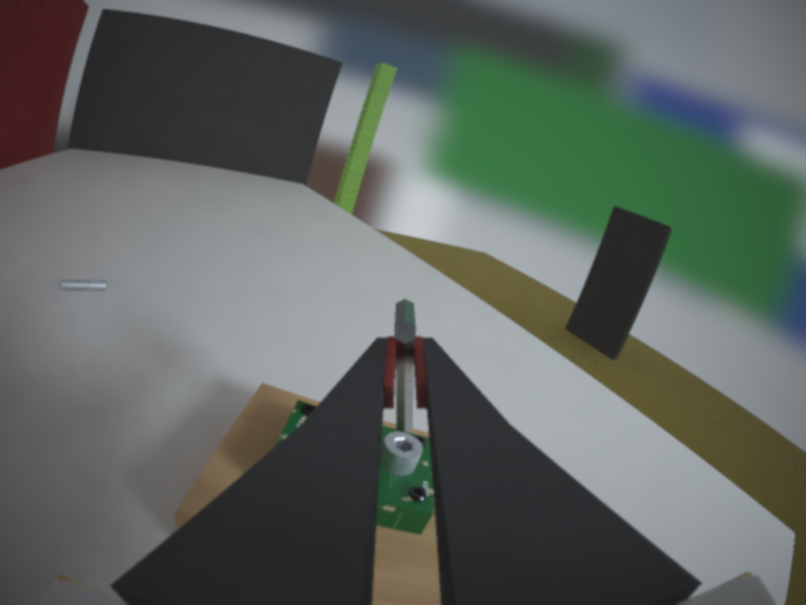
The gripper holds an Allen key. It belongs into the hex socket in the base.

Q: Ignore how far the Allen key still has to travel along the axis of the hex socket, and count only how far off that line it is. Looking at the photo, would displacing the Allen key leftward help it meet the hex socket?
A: No
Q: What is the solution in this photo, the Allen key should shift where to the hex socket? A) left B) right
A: B
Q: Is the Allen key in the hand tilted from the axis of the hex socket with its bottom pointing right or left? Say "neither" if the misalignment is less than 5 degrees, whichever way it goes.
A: Right
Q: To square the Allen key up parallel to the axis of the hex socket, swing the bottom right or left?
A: Left
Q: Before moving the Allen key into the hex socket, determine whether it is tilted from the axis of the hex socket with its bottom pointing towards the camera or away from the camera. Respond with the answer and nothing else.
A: Away
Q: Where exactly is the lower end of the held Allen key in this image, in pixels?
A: (404, 428)
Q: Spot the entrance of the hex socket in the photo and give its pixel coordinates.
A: (403, 444)
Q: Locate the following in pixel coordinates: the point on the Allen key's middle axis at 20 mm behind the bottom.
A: (404, 372)
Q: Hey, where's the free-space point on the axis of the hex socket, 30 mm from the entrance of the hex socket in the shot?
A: (435, 366)
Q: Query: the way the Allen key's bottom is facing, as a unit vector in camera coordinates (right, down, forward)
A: [0.00, 0.94, 0.33]
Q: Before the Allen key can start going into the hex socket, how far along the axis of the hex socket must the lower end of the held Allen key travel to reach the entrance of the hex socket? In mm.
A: 6.5 mm
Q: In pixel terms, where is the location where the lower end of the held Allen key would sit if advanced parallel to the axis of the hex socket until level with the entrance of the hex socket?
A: (398, 443)
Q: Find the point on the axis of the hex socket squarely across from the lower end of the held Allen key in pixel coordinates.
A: (410, 429)
